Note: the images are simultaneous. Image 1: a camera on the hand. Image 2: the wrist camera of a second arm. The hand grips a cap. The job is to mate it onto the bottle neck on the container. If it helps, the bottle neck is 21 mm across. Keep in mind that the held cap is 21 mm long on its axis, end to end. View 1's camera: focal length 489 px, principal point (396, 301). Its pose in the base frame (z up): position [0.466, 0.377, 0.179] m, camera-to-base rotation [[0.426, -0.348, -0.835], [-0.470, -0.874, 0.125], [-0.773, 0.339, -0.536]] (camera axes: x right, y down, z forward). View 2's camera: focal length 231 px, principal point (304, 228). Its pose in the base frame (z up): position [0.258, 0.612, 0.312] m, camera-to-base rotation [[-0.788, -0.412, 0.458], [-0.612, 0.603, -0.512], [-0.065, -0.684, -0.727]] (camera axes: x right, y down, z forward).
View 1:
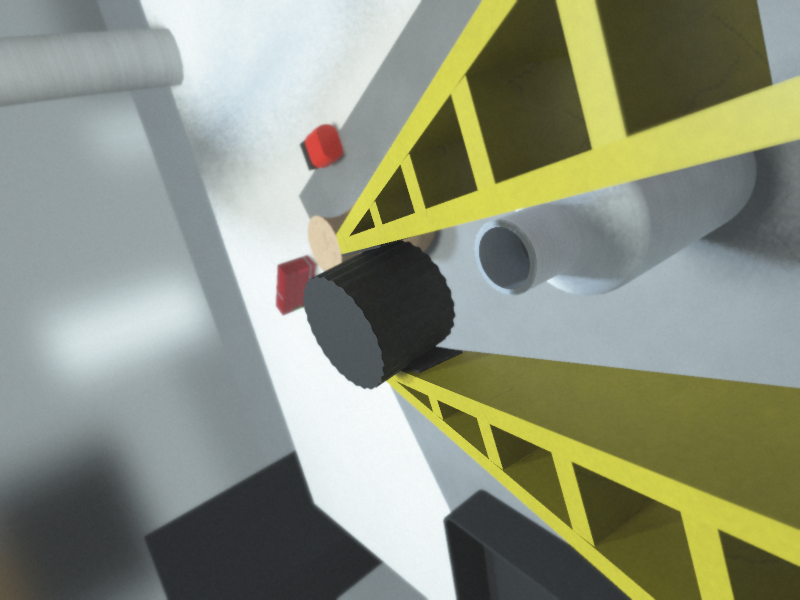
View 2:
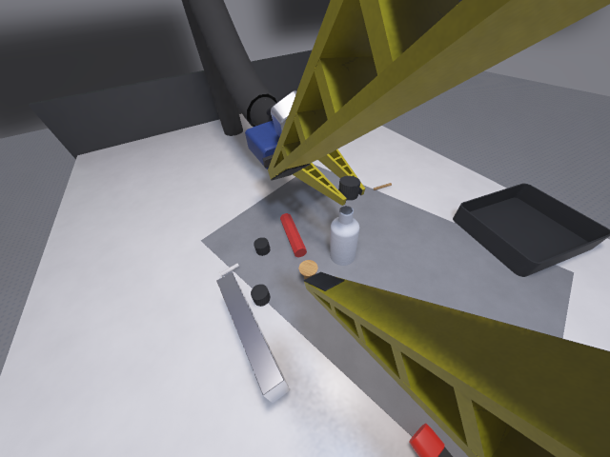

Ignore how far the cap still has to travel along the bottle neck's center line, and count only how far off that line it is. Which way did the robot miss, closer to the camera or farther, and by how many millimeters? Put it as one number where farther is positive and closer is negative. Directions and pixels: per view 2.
-2.1 mm
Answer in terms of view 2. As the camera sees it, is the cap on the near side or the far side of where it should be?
the near side
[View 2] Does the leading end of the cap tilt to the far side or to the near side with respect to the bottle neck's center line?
near side
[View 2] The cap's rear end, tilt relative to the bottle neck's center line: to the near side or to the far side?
far side
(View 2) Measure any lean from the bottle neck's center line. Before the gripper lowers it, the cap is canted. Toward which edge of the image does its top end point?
Right
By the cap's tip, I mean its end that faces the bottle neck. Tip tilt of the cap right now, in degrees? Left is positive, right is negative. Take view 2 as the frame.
+3.0°
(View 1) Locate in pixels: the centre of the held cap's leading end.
(411, 292)
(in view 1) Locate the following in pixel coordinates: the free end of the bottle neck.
(503, 258)
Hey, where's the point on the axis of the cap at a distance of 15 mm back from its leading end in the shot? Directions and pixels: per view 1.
(363, 321)
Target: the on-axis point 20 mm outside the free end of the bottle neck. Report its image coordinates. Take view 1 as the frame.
(449, 282)
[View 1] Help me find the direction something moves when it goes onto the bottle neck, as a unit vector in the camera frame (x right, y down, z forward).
[0.77, -0.34, 0.54]
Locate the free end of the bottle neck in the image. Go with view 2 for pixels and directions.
(346, 210)
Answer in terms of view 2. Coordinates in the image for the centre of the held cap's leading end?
(348, 194)
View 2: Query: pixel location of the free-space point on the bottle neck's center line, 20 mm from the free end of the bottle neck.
(347, 199)
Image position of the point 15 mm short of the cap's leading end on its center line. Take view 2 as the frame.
(349, 185)
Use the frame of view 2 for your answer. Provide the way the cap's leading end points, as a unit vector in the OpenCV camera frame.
[0.00, 0.74, 0.67]
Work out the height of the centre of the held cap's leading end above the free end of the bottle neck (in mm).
30.2 mm
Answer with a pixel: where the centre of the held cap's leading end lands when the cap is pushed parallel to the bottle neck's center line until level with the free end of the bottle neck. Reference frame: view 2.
(346, 211)
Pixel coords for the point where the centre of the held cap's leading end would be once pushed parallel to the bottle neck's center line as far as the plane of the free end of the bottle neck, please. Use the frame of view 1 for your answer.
(497, 255)
